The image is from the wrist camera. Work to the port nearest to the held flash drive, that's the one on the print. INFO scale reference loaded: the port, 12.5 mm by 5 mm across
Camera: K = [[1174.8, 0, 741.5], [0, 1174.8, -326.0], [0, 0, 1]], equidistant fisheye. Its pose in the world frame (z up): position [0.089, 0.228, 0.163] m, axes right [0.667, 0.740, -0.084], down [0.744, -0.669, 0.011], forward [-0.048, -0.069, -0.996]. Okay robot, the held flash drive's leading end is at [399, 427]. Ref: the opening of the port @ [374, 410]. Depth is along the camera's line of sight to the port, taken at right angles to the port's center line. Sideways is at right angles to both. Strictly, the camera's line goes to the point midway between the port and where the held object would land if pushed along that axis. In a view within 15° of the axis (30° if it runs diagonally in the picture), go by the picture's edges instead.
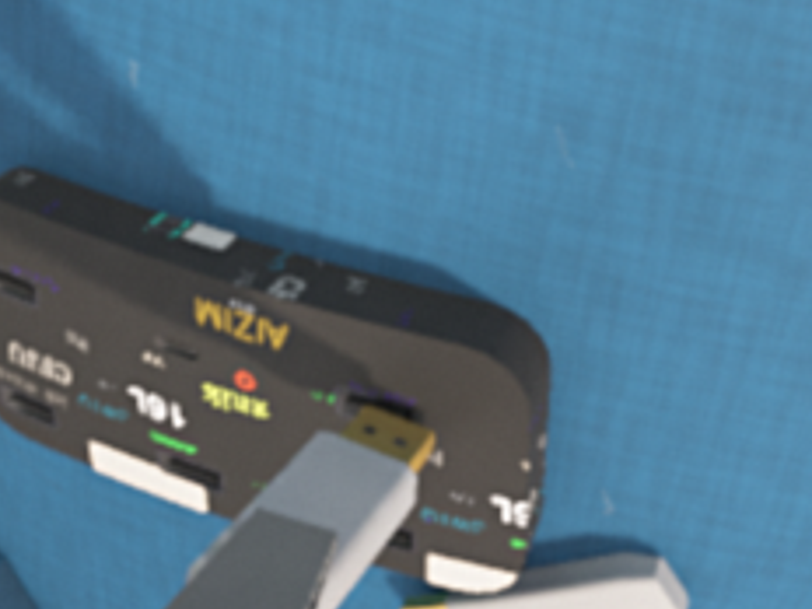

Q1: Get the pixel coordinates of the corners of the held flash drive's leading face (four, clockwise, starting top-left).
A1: [366, 403], [435, 430], [433, 451], [364, 423]
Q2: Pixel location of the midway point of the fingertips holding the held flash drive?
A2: [296, 556]
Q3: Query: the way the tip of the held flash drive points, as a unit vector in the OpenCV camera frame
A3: [0.18, 0.01, 0.98]
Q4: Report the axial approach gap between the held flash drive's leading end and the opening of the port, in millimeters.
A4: 2.5 mm
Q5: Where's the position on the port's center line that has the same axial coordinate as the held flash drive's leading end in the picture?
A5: [369, 418]
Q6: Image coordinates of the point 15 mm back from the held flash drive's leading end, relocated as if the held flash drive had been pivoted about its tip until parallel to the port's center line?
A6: [366, 482]
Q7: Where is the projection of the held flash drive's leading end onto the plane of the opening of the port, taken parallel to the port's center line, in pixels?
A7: [404, 419]
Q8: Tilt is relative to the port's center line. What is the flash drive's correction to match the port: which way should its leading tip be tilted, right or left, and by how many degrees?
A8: Left, 5.5 degrees
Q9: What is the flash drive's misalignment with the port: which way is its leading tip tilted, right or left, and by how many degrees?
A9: Right, 5.5 degrees
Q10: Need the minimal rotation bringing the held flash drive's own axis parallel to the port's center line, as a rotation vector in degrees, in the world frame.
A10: [-4, 5, 0]
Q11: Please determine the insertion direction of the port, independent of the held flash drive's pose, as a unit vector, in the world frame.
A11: [0.00, 0.00, -1.00]
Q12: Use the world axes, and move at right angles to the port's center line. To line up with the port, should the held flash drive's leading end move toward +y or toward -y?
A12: -y
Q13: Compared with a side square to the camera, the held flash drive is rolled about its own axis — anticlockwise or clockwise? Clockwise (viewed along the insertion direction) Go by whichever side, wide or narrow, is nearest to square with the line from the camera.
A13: Anticlockwise
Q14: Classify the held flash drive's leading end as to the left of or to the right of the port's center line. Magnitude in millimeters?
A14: Right, 4.8 mm
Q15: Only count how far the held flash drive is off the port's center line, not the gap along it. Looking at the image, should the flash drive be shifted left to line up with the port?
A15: Yes
